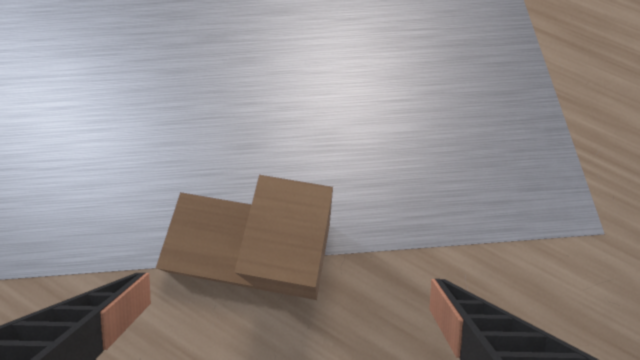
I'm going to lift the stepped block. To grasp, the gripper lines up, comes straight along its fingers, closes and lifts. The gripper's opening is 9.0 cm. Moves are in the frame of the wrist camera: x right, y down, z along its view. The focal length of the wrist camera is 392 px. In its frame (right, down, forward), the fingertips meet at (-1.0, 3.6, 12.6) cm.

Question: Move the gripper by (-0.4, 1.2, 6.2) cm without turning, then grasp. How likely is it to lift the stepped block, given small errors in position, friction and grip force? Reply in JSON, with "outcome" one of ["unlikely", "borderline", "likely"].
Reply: {"outcome": "likely"}

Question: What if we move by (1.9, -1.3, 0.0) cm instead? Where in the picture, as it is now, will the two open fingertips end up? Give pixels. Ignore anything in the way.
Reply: (210, 247) and (490, 252)

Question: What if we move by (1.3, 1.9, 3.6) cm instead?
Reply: (219, 310) and (437, 315)
